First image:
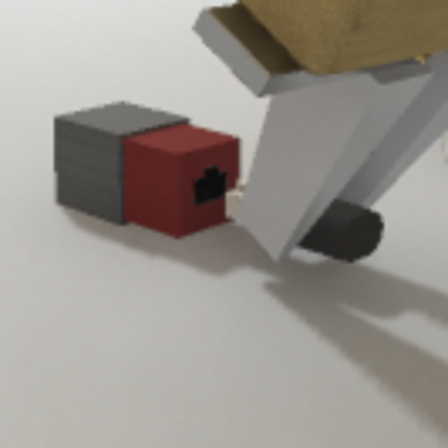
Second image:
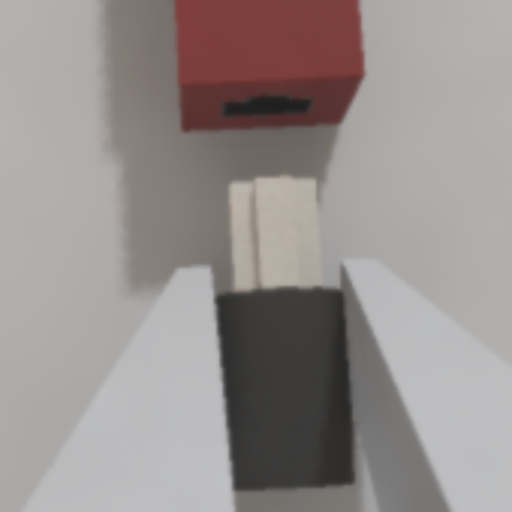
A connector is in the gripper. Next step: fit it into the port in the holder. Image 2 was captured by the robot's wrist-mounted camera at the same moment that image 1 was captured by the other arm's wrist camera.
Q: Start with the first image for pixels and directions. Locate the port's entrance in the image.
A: [211, 187]

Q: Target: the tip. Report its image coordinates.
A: [240, 199]

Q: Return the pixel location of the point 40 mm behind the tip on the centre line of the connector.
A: [360, 236]

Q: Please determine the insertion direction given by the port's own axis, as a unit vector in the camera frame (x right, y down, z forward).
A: [-0.70, -0.24, 0.68]

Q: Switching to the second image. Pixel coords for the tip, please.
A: [271, 185]

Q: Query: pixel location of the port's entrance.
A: [266, 107]

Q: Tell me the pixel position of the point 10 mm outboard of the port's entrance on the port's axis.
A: [270, 177]

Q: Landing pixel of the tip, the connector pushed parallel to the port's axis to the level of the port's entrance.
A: [266, 108]

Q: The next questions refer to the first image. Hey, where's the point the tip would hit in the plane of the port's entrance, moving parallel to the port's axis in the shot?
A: [211, 190]

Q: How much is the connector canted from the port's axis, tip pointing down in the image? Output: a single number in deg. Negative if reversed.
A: 0
